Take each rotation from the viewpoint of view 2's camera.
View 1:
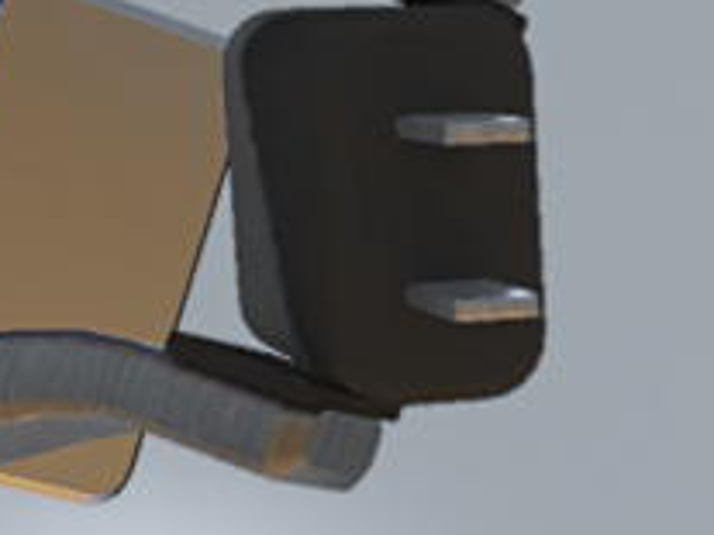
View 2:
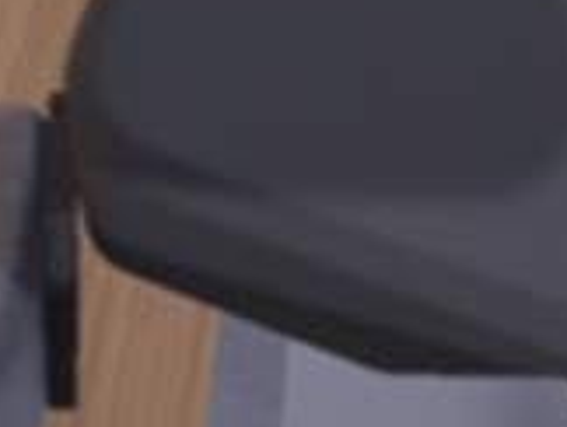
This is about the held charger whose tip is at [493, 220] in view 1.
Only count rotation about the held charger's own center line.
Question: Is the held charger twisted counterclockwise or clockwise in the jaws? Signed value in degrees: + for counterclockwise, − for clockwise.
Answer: -21

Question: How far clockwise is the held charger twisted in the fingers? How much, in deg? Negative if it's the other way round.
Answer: 21

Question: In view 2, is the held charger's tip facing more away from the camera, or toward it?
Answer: Away
